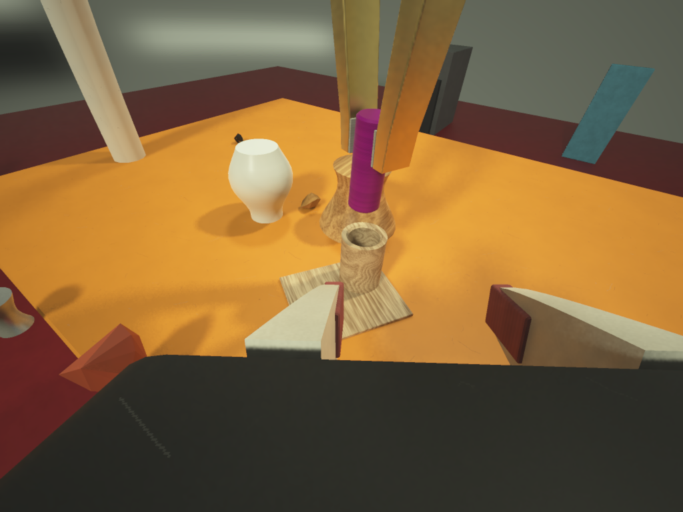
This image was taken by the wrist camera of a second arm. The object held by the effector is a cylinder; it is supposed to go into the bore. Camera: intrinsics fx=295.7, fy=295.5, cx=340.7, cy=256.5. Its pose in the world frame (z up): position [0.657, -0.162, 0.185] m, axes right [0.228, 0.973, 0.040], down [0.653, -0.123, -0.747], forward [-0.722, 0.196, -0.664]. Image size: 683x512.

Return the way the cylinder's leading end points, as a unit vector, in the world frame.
[-0.04, -0.01, -1.00]
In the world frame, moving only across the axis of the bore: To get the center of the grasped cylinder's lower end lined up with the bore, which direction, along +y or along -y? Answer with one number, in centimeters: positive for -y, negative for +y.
-0.21
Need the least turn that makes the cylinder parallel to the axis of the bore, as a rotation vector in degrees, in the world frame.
[1, -2, 0]
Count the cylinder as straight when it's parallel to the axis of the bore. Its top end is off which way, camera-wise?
Toward the camera.
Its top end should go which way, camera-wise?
Away from the camera.
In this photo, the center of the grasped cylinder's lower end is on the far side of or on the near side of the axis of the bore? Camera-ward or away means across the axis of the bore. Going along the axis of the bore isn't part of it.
Far side
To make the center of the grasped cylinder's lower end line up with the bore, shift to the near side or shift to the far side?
Near side
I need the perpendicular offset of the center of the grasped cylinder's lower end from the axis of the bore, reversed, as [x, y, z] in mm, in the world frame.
[3.3, 2.1, 0.0]
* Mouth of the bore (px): (364, 235)
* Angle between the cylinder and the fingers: 4°
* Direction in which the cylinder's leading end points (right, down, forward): [-0.06, 0.72, 0.69]
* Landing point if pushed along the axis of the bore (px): (360, 233)
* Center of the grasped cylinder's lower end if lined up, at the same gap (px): (367, 207)
